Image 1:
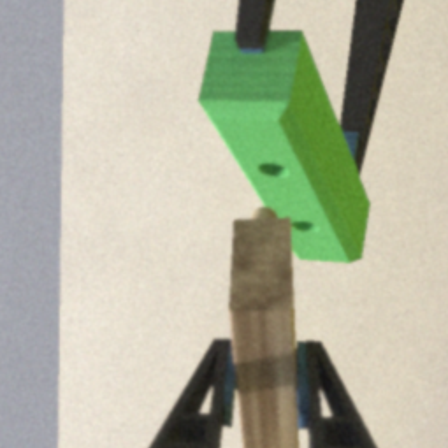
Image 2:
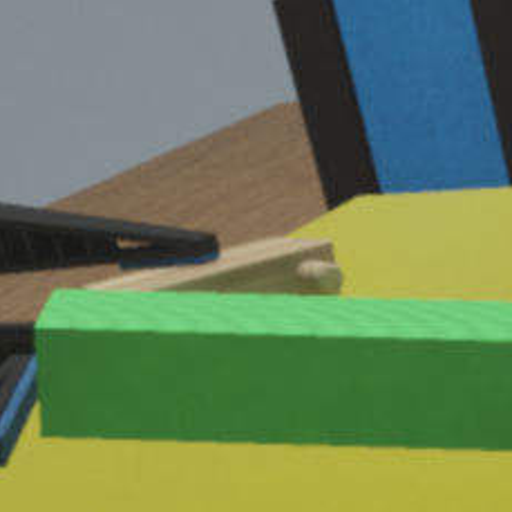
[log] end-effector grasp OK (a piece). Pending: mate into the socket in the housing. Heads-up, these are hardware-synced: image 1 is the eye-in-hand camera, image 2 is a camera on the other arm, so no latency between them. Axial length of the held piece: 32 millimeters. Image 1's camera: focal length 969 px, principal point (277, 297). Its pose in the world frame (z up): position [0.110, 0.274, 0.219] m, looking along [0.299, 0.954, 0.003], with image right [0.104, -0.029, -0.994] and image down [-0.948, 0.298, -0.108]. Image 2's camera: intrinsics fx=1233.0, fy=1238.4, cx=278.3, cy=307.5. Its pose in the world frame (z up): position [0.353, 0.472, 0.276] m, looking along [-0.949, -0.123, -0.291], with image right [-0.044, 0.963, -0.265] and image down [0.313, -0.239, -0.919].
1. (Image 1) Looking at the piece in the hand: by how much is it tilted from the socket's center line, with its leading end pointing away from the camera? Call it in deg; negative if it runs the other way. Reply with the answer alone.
32
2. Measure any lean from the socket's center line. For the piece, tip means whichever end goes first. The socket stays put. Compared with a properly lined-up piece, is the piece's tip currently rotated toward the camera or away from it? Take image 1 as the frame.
The tip is rotated 32° away from the camera.
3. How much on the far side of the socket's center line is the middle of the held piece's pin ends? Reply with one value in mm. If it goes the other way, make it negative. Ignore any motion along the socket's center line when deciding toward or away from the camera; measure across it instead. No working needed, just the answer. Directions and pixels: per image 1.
-5.3
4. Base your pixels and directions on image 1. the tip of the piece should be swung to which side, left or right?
right
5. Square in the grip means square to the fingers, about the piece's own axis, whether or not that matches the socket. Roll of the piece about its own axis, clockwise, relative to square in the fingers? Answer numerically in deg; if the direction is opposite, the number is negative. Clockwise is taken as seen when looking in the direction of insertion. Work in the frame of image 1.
-4
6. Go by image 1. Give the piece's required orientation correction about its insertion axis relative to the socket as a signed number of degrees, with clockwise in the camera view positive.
-10°
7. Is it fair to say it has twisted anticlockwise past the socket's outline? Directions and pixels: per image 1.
No
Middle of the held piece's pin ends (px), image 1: (267, 272)
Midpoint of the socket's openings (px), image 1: (290, 200)
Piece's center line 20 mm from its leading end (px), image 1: (267, 346)
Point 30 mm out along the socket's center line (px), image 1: (264, 345)
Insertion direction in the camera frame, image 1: [0.17, -0.94, 0.30]
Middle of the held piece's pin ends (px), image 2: (262, 298)
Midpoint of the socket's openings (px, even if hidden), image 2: (295, 342)
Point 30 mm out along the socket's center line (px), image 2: (298, 271)
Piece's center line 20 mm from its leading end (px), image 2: (210, 290)
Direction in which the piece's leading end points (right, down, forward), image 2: [0.45, 0.07, -0.89]
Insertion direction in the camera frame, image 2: [-0.03, 0.37, -0.93]
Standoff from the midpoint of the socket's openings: 17.4 mm
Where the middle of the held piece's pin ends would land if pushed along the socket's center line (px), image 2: (257, 342)
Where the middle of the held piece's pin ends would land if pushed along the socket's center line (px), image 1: (283, 188)
